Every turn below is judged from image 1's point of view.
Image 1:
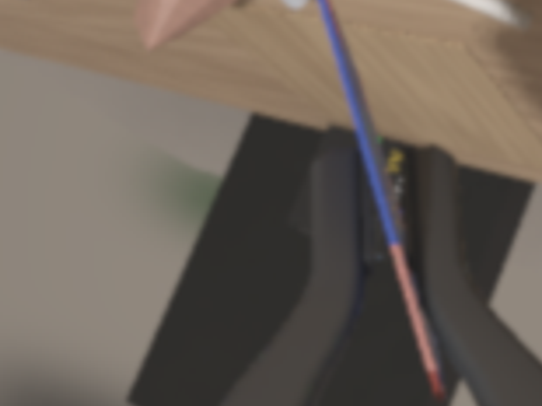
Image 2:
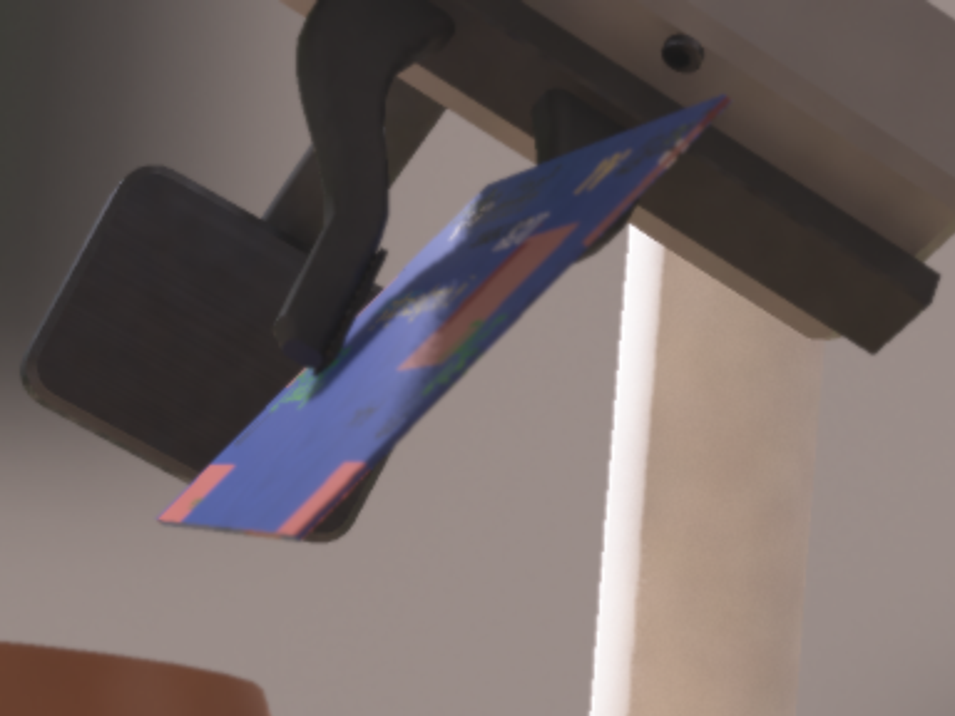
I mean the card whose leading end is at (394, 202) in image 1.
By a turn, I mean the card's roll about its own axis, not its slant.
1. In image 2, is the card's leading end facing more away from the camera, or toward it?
Toward
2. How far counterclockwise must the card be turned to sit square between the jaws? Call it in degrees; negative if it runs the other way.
-14
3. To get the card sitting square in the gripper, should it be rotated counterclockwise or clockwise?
Clockwise
